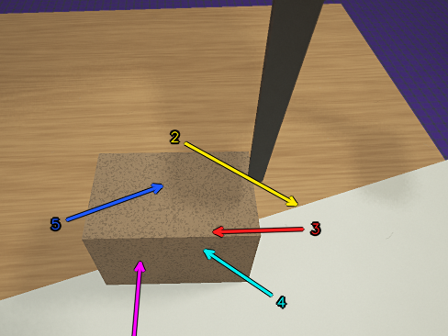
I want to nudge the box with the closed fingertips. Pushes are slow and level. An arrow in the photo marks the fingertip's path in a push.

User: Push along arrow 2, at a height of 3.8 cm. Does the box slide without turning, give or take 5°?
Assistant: No
